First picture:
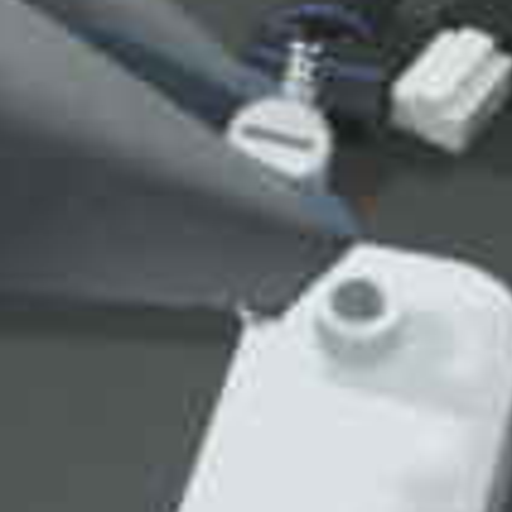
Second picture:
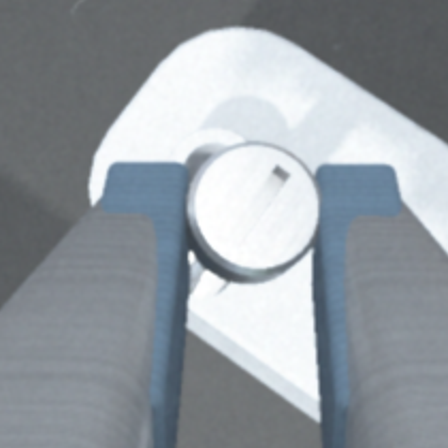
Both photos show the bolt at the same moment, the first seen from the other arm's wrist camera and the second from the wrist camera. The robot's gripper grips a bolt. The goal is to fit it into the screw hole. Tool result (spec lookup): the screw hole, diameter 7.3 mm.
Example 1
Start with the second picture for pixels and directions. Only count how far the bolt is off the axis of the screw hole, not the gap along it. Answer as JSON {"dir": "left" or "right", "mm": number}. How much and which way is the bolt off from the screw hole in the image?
{"dir": "left", "mm": 0.8}
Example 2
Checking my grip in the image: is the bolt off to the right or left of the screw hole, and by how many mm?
Left, 0.8 mm
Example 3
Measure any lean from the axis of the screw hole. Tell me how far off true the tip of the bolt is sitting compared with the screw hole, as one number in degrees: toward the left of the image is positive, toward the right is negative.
9°
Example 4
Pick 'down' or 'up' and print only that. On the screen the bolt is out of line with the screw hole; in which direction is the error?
down
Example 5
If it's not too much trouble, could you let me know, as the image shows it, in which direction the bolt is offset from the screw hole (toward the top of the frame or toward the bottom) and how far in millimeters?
Toward the bottom of the frame, 11.9 mm
